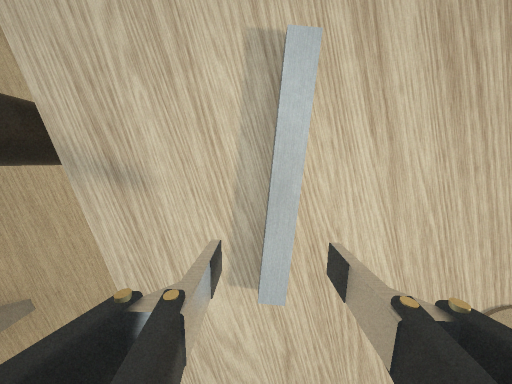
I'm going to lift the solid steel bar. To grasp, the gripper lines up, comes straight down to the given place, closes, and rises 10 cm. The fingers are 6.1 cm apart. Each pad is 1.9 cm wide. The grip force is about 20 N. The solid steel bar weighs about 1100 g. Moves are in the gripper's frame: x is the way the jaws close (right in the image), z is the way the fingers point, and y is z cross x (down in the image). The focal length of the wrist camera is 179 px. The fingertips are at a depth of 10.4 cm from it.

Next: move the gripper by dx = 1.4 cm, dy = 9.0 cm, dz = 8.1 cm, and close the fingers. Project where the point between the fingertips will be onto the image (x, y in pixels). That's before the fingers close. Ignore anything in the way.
(278, 294)

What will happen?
It swings in the fingers, since they grip too far from its center of mass.
